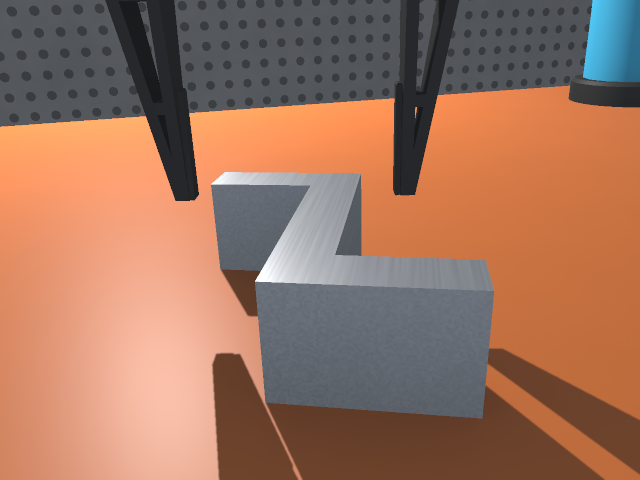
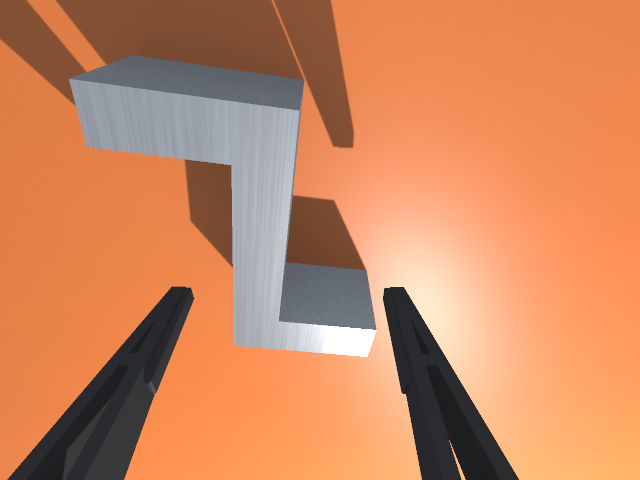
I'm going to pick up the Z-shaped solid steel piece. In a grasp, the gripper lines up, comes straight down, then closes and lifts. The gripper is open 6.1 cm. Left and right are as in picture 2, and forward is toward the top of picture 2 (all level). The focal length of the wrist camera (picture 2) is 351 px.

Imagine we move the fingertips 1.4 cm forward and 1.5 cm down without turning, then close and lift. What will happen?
It's held firmly, and lifts cleanly.

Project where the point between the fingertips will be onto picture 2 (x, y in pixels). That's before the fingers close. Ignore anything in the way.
[290, 231]

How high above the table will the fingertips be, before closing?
1.9 cm
